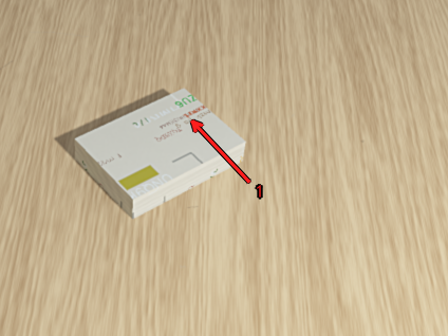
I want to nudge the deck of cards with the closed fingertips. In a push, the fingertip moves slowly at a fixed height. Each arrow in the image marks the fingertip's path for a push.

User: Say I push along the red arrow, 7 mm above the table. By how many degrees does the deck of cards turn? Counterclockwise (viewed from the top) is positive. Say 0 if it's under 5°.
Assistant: 41
